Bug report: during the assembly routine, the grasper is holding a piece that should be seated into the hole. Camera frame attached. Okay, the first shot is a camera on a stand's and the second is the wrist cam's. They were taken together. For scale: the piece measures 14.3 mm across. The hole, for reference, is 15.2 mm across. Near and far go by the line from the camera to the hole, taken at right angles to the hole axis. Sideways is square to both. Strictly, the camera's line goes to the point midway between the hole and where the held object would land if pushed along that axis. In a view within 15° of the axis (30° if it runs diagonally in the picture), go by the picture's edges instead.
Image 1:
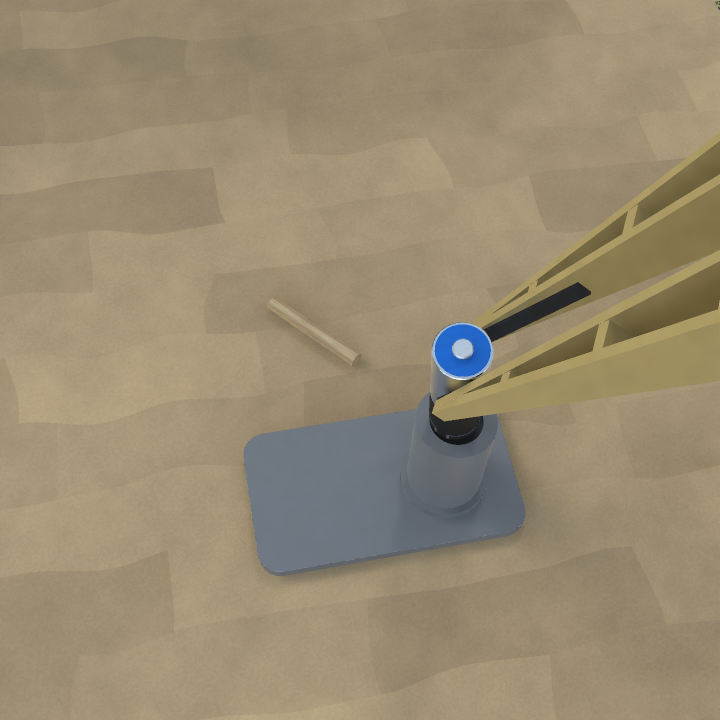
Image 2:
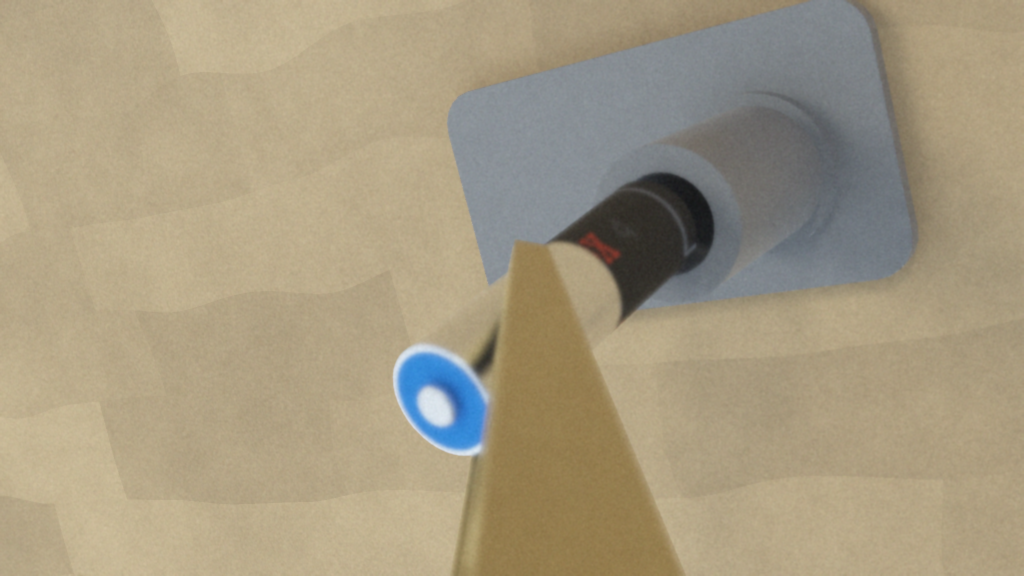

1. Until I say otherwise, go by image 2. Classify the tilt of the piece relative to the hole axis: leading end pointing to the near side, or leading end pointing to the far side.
near side

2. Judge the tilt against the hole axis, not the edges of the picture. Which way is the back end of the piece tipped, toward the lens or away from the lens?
Away from the lens

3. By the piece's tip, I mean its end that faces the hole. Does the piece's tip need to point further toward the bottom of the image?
Yes

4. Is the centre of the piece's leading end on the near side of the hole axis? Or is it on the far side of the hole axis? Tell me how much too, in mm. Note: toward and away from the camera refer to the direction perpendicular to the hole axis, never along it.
1 mm to the far side

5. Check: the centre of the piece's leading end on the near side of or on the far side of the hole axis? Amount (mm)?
1 mm to the far side

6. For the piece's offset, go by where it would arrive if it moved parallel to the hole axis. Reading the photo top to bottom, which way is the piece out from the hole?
Toward the top

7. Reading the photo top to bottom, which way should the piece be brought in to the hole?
Toward the bottom
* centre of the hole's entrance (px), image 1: [456, 420]
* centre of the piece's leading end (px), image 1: [454, 415]
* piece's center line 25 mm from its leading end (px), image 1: [458, 385]
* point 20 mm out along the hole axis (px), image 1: [464, 385]
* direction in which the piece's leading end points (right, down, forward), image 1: [0.06, 0.35, 0.94]
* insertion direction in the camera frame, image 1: [-0.02, 0.51, 0.86]
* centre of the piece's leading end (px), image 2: [652, 226]
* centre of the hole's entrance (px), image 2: [664, 224]
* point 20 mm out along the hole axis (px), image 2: [600, 259]
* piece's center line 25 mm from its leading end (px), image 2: [558, 304]
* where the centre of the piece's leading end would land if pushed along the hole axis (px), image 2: [659, 222]
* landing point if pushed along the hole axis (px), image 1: [453, 419]
